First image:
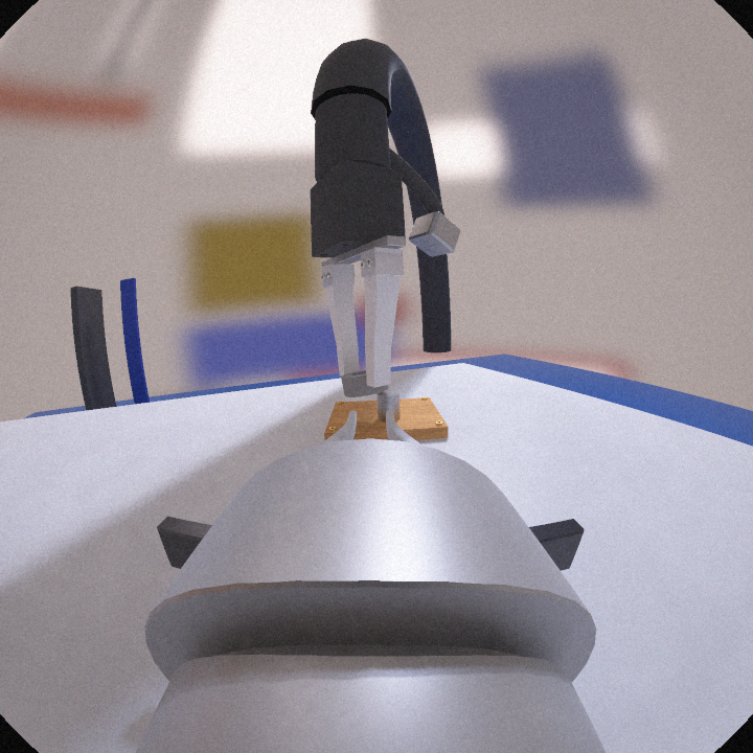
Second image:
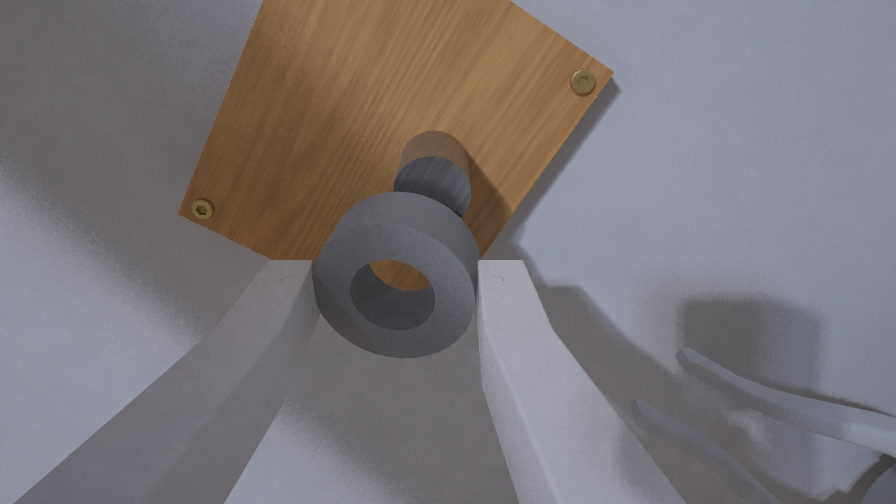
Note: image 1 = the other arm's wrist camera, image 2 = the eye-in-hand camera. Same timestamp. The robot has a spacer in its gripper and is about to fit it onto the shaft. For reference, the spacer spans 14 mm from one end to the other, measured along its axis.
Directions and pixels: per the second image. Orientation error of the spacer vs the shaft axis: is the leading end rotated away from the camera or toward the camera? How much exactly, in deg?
toward, 5 deg

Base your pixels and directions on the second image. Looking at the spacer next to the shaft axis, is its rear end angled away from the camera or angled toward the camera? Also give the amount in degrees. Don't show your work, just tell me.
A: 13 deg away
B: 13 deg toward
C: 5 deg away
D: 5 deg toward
C

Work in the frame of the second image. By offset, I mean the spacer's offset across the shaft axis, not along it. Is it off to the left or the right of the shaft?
left

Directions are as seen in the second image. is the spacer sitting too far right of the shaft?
no

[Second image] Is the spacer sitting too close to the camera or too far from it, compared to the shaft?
Too far

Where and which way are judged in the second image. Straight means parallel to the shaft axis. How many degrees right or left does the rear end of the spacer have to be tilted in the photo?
7° right.
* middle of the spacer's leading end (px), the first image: [366, 391]
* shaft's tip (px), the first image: [388, 392]
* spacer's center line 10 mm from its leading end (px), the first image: [364, 378]
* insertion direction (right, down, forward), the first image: [0.05, 0.98, 0.21]
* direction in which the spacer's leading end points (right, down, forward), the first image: [0.18, 0.97, 0.14]
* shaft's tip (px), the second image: [432, 193]
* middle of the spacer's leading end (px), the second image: [405, 258]
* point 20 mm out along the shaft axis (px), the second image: [429, 233]
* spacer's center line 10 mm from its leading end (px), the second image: [396, 284]
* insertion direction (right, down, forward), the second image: [0.00, -0.46, 0.89]
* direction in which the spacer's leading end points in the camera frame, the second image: [0.13, -0.53, 0.84]
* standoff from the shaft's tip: 2.6 mm
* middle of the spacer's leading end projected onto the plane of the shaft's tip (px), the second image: [406, 253]
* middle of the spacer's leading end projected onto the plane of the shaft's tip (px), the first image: [367, 394]

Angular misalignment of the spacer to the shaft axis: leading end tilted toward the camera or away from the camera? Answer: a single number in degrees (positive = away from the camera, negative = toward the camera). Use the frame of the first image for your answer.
-4

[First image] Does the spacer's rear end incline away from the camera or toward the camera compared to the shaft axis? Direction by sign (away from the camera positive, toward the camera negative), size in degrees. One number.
4
